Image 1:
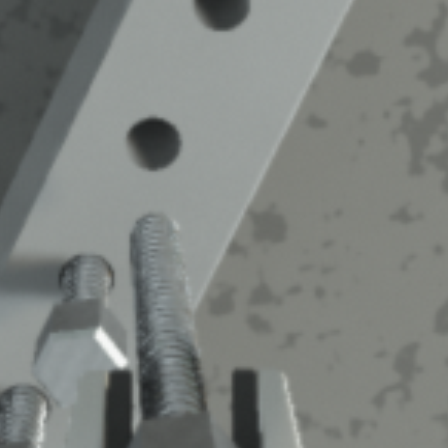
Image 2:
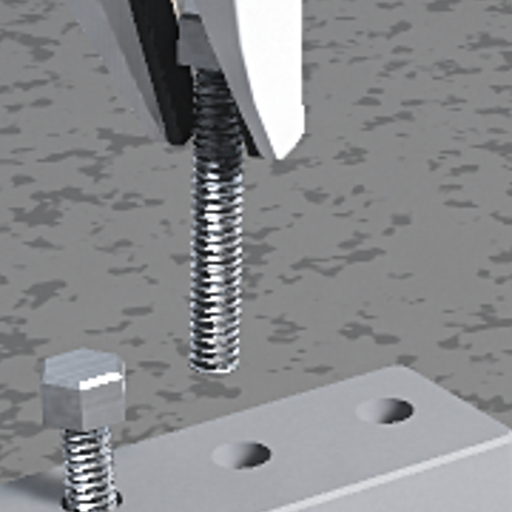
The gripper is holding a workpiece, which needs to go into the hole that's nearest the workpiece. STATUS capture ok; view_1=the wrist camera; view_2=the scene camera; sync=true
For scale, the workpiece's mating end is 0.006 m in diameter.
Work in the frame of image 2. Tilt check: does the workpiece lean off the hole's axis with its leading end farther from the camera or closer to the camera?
closer
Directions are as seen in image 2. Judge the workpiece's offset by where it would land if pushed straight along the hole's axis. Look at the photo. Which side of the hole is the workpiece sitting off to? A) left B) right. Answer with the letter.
A
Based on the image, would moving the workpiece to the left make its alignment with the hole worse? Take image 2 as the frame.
Yes
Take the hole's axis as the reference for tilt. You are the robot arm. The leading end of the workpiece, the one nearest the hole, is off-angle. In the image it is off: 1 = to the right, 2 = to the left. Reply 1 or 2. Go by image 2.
2
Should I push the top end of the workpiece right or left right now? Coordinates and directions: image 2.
Left
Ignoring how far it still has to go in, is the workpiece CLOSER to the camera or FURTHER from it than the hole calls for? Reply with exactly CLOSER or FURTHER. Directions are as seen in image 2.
CLOSER
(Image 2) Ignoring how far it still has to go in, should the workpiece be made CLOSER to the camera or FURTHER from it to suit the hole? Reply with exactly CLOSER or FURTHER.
FURTHER
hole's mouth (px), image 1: (153, 143)
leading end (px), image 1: (154, 236)
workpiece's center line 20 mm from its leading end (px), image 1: (166, 340)
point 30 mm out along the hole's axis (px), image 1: (155, 290)
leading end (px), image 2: (214, 366)
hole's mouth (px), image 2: (241, 455)
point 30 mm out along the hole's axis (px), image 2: (226, 219)
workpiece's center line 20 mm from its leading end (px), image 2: (217, 203)
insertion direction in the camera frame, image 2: [0.08, 0.94, 0.33]
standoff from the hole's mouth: 1.33 cm
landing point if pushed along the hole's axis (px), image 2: (220, 469)
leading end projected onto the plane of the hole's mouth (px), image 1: (153, 176)
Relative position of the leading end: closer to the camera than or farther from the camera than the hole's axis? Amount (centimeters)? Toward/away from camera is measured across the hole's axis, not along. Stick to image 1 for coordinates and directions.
0.44 cm farther
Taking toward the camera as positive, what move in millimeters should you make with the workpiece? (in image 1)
4.4 mm
